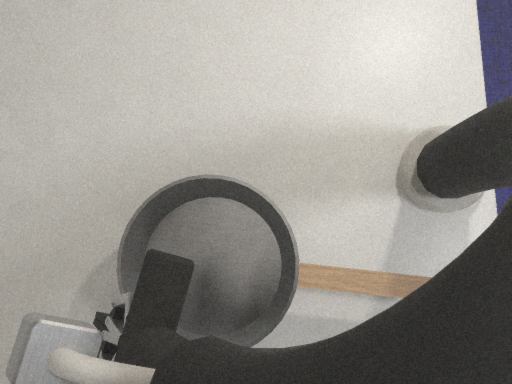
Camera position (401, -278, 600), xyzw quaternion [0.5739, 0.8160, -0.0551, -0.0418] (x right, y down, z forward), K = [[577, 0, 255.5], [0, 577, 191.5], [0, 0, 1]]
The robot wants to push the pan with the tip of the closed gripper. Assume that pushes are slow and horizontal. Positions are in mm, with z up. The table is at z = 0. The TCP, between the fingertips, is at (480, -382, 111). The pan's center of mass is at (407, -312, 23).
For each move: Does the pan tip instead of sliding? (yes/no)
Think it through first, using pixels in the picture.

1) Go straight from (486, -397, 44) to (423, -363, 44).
Center of mass: (218, 265)
Path: (103, 314) to (161, 263)
The push is 44 mm up, and the edge of the base is 67 mm past the center of mass.
Tipping takes table friction over about 1.5, and most tables have less.
Answer: no
